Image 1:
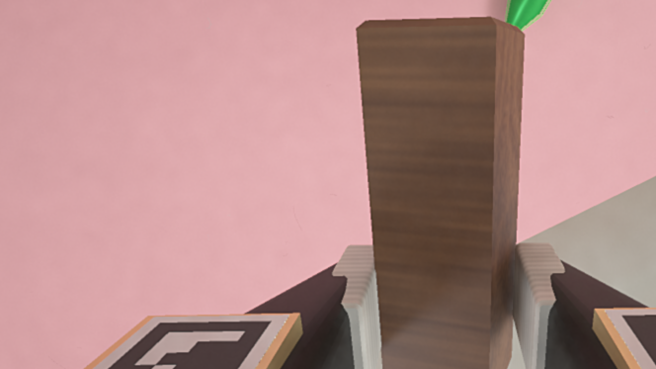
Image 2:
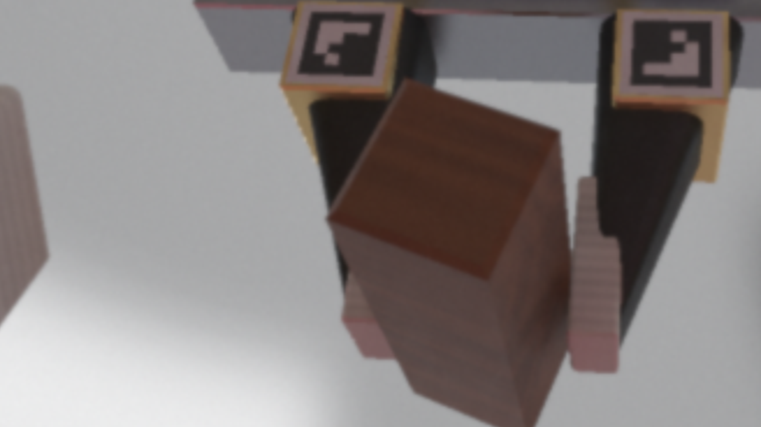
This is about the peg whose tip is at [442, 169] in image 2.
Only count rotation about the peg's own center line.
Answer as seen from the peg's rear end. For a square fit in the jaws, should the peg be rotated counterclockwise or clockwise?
Clockwise
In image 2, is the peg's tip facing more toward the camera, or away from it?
Toward
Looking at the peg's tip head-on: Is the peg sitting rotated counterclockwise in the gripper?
No
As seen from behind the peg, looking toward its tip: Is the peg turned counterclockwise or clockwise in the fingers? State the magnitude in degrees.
Counterclockwise, 18.6°
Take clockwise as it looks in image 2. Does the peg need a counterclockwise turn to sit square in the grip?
Yes
